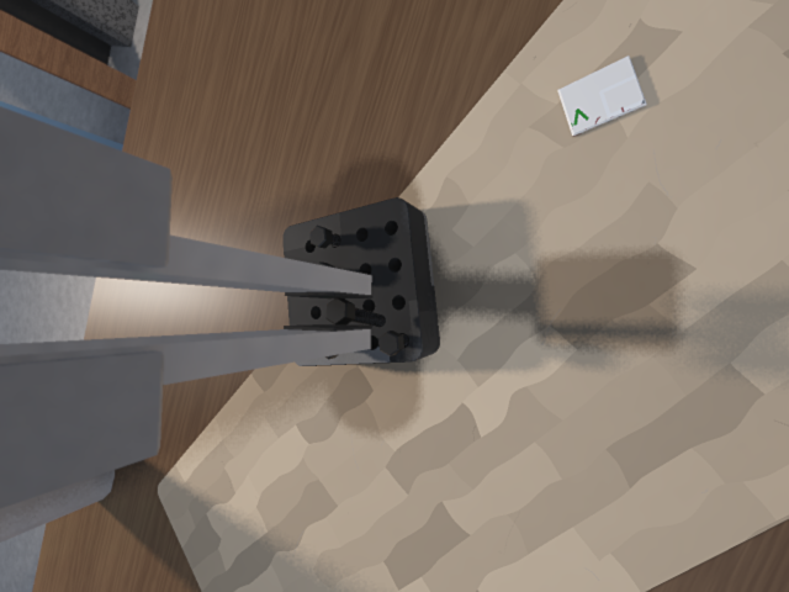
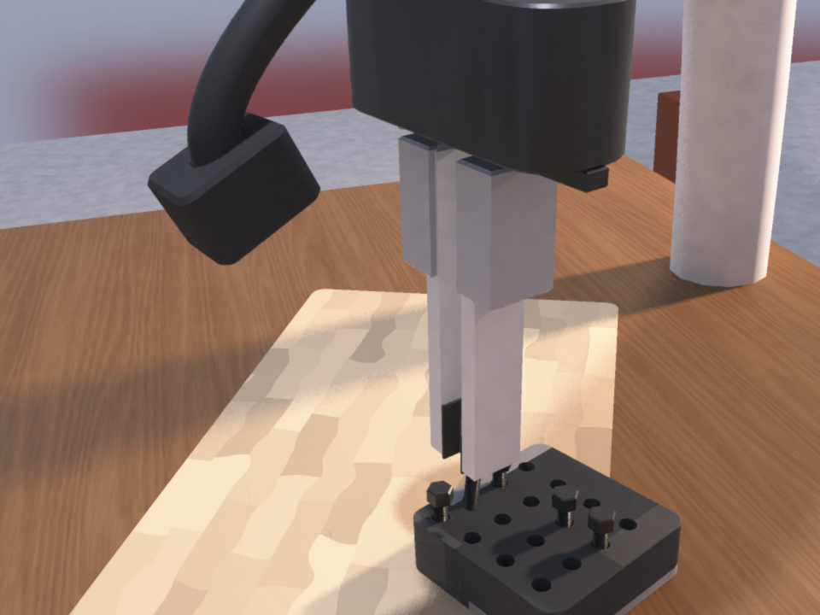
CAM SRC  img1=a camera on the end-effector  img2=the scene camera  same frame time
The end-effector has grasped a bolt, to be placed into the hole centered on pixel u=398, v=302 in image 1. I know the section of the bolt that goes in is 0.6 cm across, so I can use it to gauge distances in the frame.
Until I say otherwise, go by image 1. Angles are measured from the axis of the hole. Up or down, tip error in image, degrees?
Down 9°

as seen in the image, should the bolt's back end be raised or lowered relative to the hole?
it should be lowered.

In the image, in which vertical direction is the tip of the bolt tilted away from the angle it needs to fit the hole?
Down

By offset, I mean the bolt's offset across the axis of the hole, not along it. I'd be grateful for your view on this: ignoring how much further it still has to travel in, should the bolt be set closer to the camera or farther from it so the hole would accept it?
closer

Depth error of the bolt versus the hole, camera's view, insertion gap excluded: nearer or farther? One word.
farther

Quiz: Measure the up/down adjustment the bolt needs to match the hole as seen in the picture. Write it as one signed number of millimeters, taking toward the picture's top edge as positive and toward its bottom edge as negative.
+8.0 mm

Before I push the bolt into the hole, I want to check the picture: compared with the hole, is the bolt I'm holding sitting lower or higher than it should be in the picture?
lower
